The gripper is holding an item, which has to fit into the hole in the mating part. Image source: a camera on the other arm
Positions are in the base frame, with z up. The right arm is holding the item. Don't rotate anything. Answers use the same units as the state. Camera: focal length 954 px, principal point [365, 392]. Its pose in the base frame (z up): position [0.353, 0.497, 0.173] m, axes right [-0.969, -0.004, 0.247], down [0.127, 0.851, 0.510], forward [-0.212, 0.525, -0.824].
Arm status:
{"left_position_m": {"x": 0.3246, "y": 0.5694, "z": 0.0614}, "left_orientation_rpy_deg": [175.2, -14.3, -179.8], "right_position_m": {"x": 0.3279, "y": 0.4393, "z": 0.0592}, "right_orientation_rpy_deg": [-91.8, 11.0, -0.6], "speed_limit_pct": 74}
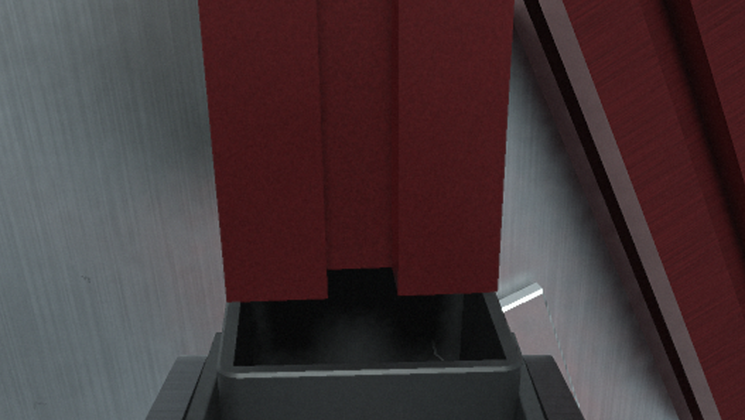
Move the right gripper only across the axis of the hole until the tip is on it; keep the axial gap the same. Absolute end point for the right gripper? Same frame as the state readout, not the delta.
{"x": 0.3265, "y": 0.4393, "z": 0.0574}
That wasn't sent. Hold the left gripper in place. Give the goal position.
{"x": 0.3246, "y": 0.5694, "z": 0.0614}
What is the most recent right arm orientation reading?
[-91.8, 11.0, -0.6]
